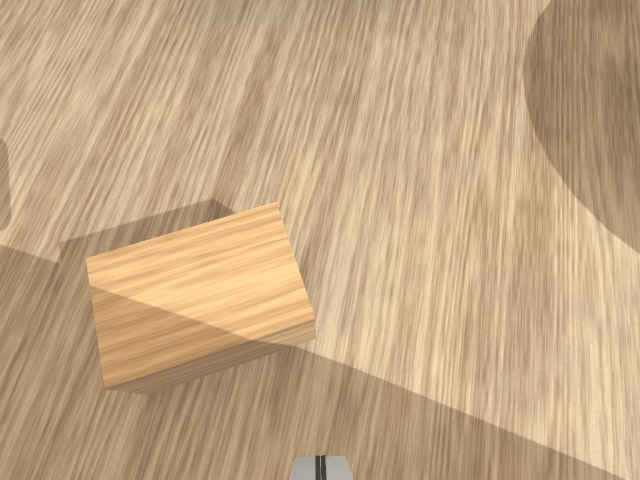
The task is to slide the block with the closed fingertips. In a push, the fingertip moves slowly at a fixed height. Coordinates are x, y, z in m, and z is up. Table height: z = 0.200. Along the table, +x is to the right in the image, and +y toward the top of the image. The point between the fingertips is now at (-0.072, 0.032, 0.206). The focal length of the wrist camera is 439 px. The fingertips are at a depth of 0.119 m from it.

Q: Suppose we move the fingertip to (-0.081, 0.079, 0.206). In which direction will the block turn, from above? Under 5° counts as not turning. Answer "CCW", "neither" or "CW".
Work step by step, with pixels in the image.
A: The push goes from (320, 463) to (289, 295).
In the image, it goes mostly up.
The center of mass is at (210, 301). Projected to the push's height, it's at (217, 308).
The push's line passes right of the center of mass.
Pushing up, right of the center of mass, turns it counterclockwise.
Answer: CCW

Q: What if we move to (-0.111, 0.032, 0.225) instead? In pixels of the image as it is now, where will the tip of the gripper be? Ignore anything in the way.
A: (151, 471)
